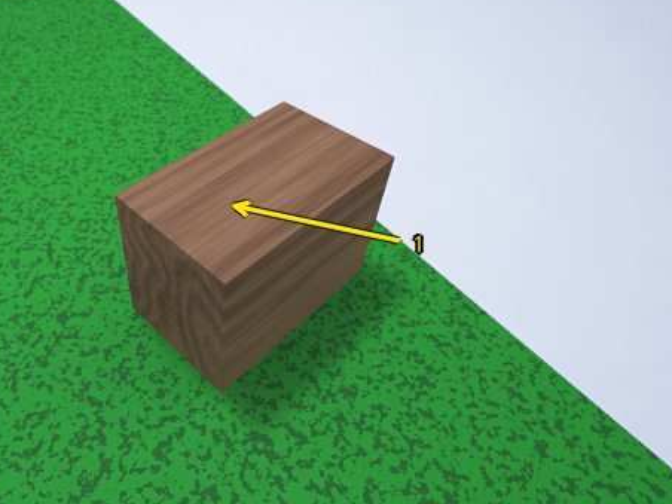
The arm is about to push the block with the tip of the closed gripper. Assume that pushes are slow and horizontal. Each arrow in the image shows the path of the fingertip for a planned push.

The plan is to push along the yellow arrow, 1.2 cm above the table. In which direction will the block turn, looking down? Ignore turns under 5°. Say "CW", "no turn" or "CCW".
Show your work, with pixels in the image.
The push goes from (398, 240) to (235, 206).
In the image, it goes mostly left.
The center of mass is at (254, 237). Projected to the push's height, it's at (251, 268).
The push's line passes above the center of mass.
Pushing left, above the center of mass, turns it counterclockwise.
Answer: CCW
